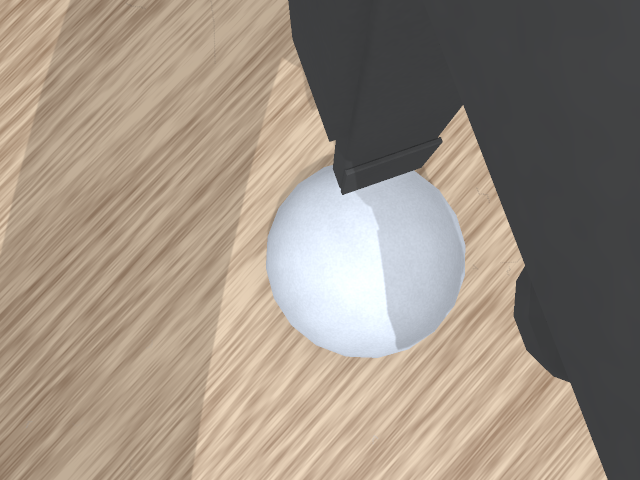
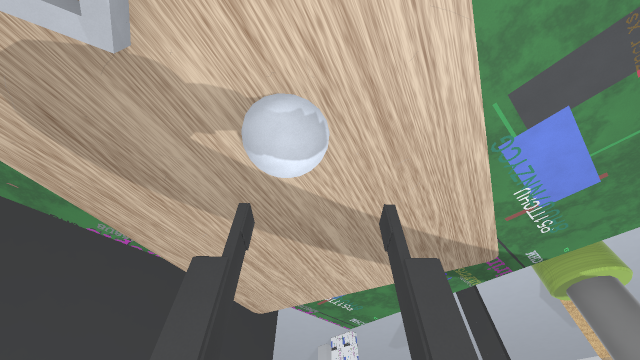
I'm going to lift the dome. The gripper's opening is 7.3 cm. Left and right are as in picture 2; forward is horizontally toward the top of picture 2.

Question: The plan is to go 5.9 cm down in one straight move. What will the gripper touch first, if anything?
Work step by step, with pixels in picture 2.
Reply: Path of the gripper's tip: [317, 213] to [317, 153]
Height above the table: 8.4 cm to 2.5 cm
After 5.2 cm, a finger hits the dome at [266, 160].
Answer: The dome
